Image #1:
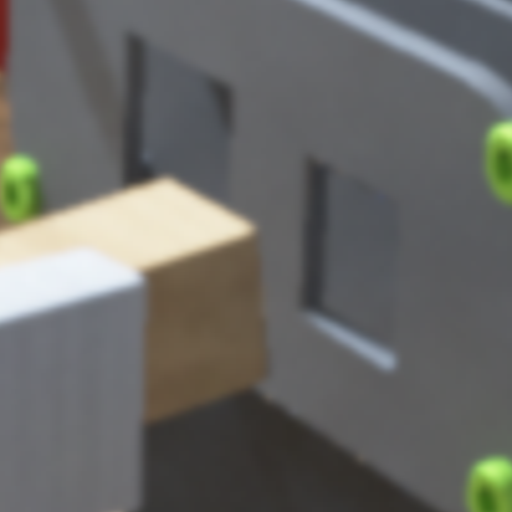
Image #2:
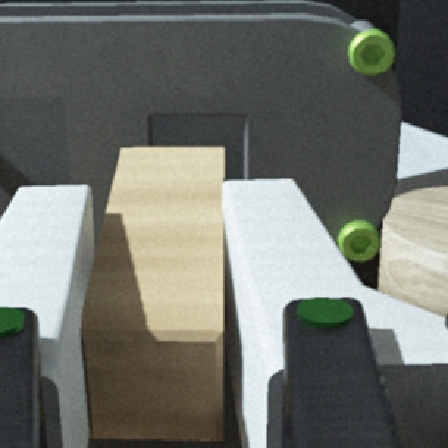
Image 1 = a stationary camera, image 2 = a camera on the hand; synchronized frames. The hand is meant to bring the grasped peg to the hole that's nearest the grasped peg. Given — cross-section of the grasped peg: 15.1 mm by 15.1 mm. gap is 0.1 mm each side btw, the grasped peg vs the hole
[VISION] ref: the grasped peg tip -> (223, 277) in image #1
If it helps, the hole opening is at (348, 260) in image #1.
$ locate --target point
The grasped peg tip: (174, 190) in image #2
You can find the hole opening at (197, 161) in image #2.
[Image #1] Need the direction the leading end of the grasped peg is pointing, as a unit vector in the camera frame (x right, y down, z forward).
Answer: [0.86, -0.22, 0.46]
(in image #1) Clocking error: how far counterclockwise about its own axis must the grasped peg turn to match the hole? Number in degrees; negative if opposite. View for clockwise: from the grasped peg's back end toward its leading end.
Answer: 0
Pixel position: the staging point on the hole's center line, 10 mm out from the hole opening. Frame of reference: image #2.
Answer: (193, 181)
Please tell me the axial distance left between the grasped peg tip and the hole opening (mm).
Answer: 12.1 mm
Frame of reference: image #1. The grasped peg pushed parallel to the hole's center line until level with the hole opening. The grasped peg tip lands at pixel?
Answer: (332, 258)
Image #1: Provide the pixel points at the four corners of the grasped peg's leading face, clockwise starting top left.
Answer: (178, 188), (258, 232), (269, 367), (190, 319)
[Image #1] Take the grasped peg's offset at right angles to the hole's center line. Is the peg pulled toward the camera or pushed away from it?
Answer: pushed
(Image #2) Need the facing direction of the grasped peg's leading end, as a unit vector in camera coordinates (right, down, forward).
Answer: [0.07, -0.49, 0.87]
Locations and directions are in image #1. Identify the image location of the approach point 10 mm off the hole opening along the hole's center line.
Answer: (258, 276)
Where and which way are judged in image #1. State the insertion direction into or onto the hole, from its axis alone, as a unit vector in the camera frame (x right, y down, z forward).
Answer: [0.88, -0.09, 0.47]
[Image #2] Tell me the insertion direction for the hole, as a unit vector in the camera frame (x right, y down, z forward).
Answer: [0.11, -0.37, 0.92]
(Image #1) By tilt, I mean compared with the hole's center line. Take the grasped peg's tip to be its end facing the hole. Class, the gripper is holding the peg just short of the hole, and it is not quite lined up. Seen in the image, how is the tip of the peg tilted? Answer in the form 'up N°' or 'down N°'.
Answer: up 8°
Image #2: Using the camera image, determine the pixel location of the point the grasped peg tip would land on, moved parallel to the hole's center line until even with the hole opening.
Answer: (180, 165)
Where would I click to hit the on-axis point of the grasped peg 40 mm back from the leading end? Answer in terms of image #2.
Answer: (155, 356)
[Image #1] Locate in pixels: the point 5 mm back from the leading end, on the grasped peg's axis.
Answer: (178, 292)
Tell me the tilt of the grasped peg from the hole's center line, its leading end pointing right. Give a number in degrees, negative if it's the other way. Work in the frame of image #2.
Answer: -4
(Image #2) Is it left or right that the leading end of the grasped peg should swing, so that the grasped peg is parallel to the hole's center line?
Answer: right
